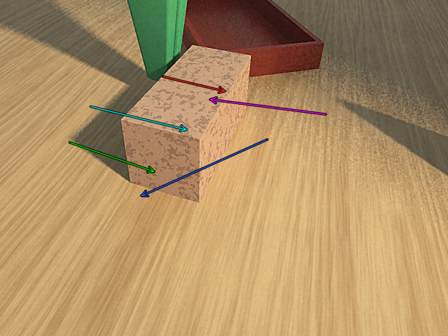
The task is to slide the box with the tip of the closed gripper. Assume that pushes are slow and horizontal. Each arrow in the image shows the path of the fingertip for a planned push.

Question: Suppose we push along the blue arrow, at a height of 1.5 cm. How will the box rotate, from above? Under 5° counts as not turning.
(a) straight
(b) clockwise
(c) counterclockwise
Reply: b

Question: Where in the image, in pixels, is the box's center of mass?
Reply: (195, 114)

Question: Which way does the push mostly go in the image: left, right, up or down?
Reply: left

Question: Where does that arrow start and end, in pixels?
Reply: From (267, 139) to (141, 195)
